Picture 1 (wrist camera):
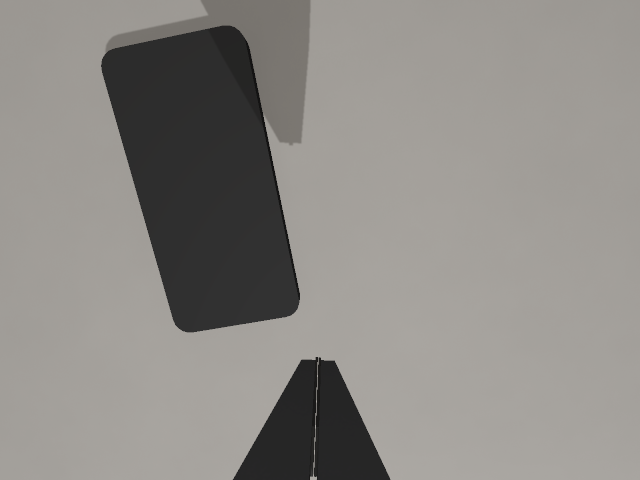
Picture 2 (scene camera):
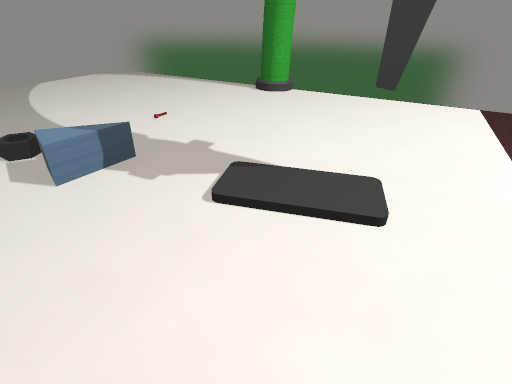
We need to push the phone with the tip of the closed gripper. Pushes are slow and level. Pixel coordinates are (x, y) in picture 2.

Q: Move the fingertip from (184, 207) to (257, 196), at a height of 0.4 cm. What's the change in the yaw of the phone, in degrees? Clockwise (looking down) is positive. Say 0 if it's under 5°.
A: 12
